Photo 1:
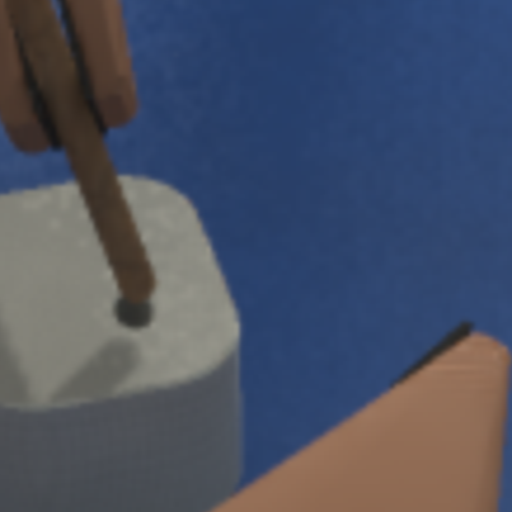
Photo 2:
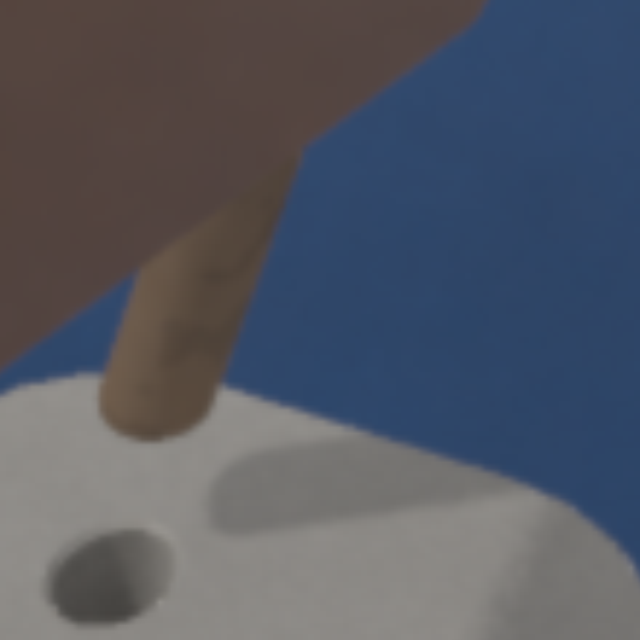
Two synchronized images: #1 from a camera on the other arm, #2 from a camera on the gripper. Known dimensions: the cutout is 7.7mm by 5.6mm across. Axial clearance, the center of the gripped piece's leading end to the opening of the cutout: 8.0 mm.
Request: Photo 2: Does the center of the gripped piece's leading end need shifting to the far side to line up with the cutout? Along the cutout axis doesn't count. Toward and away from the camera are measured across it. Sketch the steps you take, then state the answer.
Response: Photo 2: lower end at (157, 394), cutout at (114, 571)
Photo 1: lower end at (137, 283), cutout at (133, 309)
Let g be the gap along the axis, d the offset away from photo 2's camera, and s the offset to the right in photo 2
s ≈ 1.7 mm
In photo 2 it looks 8.5 mm out along the axis: 0.77 g + 0.64 d = 8.5
In photo 1 it looks 3.4 mm out along the axis: 0.75 g - 0.53 d - 0.4 s = 3.4
Solving: g = 8.0 mm, d = 3.6 mm
Answer: no

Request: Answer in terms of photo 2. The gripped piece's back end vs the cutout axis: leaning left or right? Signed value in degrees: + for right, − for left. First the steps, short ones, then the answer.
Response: Lower end at (157, 394)
10 mm back along its center line: (210, 243)
If it were straight, that would be at (164, 226)
The difference has a component of 45.8 px right
At about 21.1 px/mm, that's 45.8 / 21.1 = 2.2 mm
Its back end leans asin(2.2 / 10) = 13° that way, so its lower end points left
Answer: 13

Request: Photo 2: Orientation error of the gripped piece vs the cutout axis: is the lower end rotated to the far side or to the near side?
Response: far side

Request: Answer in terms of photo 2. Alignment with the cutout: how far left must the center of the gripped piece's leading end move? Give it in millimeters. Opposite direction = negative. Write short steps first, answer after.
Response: Lower end at (157, 394), cutout at (114, 571)
Gap along the axis ≈ 8.0 mm
Pushed straight in, it lands at (152, 524)
Its miss has a component of 35.2 px right
Scale that way ≈ 20.46 px/mm
Offset = 35.2 / 20.46 = 1.7 mm
Answer: 1.7
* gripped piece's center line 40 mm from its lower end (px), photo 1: (51, 60)
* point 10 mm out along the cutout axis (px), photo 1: (130, 254)
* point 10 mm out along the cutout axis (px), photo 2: (121, 407)
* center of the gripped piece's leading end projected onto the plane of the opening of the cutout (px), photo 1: (140, 327)
